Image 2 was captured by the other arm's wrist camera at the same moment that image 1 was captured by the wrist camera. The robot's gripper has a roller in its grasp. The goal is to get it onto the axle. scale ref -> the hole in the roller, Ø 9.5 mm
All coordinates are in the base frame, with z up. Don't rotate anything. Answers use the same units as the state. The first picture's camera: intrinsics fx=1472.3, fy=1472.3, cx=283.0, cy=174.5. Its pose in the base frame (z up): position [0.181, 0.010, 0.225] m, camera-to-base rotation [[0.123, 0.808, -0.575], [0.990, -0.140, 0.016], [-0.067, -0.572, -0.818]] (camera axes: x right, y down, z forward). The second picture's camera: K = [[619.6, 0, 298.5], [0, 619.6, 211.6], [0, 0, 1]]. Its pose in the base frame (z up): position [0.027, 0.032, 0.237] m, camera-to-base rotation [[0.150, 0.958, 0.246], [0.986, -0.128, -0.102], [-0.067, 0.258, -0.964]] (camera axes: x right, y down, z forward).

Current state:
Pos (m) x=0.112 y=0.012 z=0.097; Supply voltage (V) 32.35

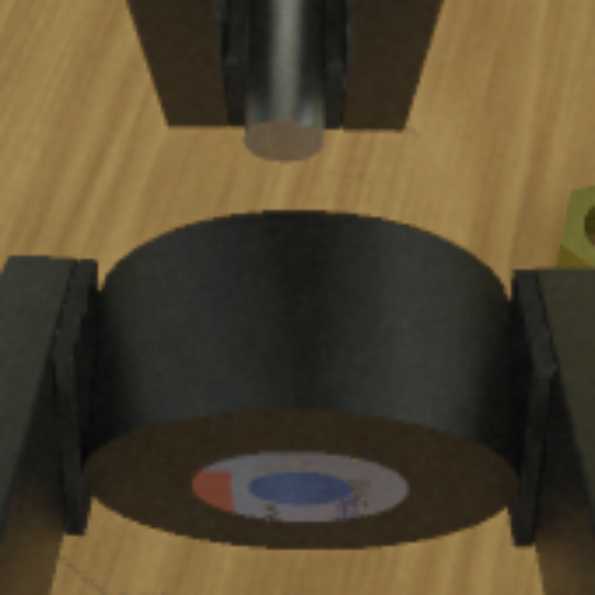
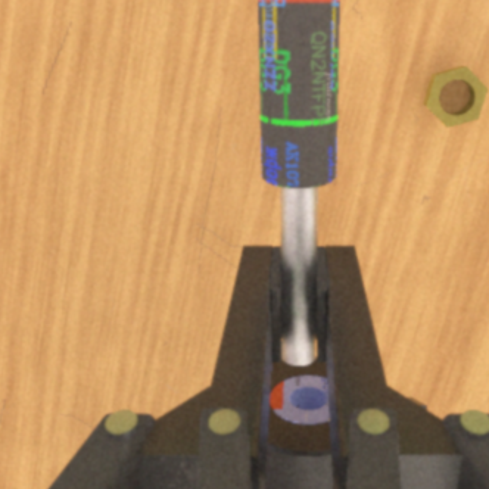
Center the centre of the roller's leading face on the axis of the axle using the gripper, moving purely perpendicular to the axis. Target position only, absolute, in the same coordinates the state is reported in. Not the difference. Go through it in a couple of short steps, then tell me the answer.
Now at x=0.112 y=0.012 z=0.097
Move by x=0.000 y=-0.002 z=0.005
x: 0.112 + 0.000 = 0.112
y: 0.012 - 0.002 = 0.010
z: 0.097 + 0.005 = 0.102
Answer: x=0.112 y=0.010 z=0.102
